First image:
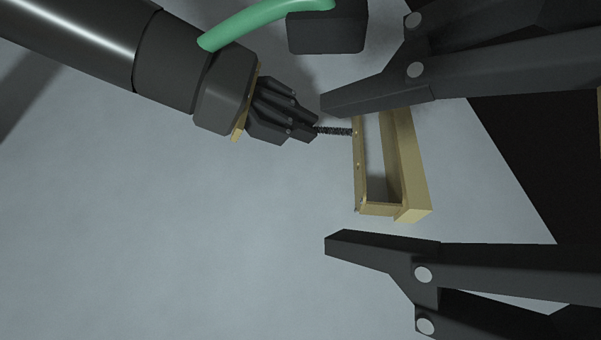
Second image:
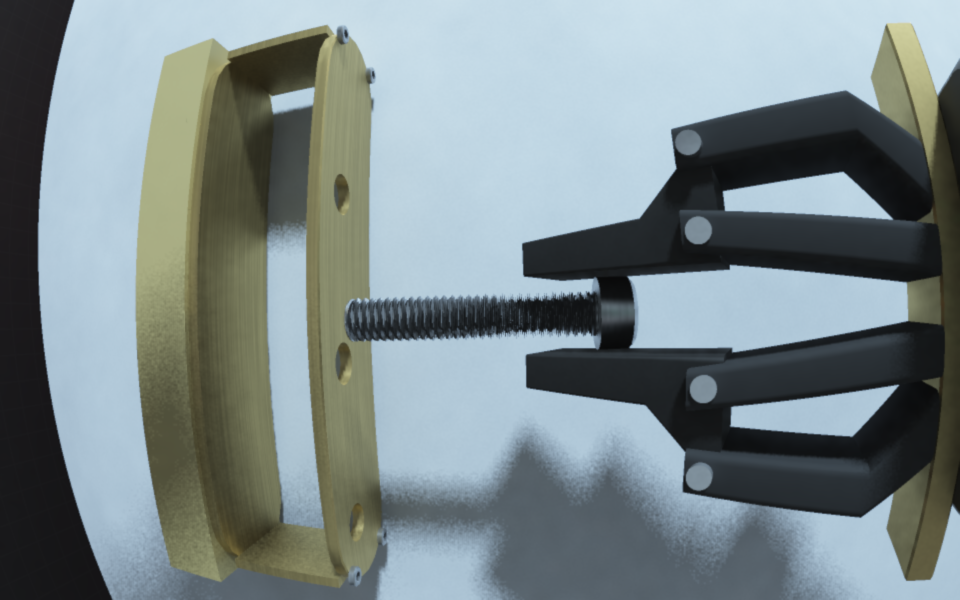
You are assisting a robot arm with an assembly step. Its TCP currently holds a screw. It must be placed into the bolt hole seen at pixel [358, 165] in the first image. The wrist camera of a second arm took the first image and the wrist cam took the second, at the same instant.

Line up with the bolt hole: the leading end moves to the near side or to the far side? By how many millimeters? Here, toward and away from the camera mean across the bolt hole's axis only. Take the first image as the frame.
8.6 mm to the near side
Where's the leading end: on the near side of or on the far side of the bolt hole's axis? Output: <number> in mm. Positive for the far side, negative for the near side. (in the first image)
8.6
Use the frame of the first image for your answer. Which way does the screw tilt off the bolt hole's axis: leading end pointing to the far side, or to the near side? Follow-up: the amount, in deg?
0°
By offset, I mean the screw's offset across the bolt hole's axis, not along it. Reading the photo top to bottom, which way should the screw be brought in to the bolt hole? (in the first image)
Toward the bottom
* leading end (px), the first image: x=352, y=132
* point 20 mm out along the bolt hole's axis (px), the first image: x=339, y=163
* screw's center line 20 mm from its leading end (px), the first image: x=334, y=131
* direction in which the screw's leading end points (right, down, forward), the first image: [1.00, 0.08, -0.03]
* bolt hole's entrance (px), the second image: x=342, y=194
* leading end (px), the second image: x=351, y=320
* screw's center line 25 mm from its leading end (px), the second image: x=459, y=317
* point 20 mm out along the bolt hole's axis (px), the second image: x=413, y=187
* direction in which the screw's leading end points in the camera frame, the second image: [-0.99, 0.03, 0.10]
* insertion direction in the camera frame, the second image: [-0.99, 0.03, 0.10]
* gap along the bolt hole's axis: 8.2 mm
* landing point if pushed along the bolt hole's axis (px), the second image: x=319, y=321
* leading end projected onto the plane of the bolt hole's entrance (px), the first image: x=359, y=132
